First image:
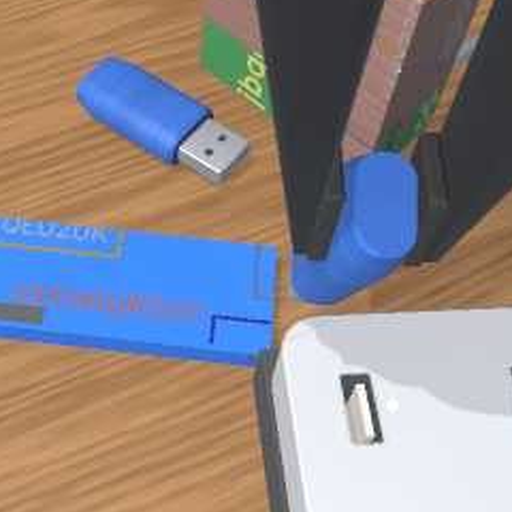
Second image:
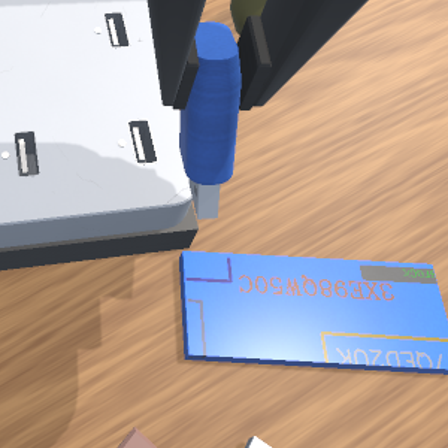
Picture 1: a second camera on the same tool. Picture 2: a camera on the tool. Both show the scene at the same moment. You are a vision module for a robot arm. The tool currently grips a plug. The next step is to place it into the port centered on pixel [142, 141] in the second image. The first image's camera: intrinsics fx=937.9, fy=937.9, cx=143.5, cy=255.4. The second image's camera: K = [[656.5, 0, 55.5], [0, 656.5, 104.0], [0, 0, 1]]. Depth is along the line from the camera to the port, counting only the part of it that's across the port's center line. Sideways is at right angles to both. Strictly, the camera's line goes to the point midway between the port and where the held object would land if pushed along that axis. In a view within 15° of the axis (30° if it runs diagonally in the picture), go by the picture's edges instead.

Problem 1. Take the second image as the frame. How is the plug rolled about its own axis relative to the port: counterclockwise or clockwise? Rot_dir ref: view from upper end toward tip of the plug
Clockwise

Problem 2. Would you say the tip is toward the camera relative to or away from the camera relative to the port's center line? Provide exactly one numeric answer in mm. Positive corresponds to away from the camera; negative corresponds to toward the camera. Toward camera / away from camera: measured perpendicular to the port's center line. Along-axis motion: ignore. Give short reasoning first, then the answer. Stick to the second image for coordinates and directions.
The second image: tip at (202,200), port at (142,141)
The first image: tip at (302,268), port at (361,408)
Let g be the gap along the axis, d the offset away from the second image's camera, and s the offset to the right in the second image
s ≈ 18.0 mm
In the second image it looks -9.6 mm out along the axis: 0.52 g + 0.85 d - 0.09 s = -9.6
In the first image it looks 16.7 mm out along the axis: 0.46 g - 0.88 d - 0.07 s = 16.7
Solving: g = 9.7 mm, d = -15.3 mm
Final answer: -15.3

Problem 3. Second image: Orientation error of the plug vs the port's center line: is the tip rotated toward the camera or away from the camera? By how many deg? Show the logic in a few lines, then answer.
If it were straight, the plug would be seen about 28° from end-on
It's seen about 46° from end-on
Its upper end leans 46 - 28 = 18° away from the camera, so its tip points toward the camera
Final answer: Toward, 18°

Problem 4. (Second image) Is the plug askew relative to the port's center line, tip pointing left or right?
Right
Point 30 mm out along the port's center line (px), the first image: (405,320)
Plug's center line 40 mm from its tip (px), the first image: (380,208)
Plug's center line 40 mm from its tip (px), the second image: (211,48)
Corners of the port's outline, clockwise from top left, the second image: (128,121), (147,119), (157,162), (137,164)
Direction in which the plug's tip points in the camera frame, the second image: [0.09, 0.81, 0.58]
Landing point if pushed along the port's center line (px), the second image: (194,217)
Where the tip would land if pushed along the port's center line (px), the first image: (293,297)
